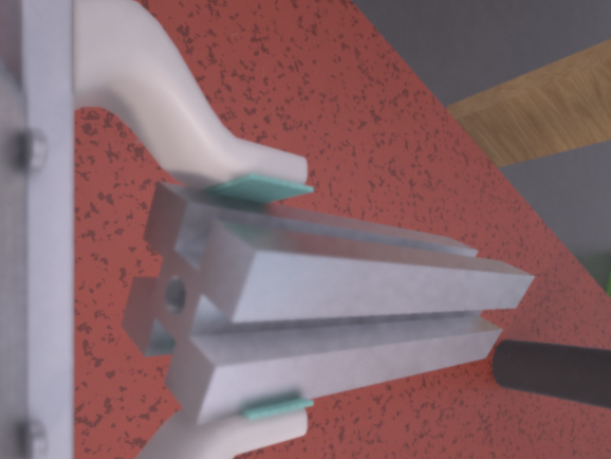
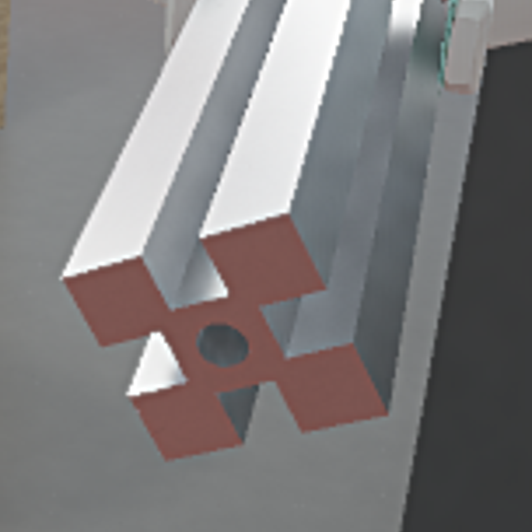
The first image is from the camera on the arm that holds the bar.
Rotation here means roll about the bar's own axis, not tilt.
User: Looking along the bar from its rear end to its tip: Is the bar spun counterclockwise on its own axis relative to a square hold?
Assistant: No
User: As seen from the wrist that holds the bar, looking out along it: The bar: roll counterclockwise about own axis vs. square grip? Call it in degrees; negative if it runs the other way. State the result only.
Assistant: -29
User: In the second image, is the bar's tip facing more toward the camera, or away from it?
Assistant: Toward
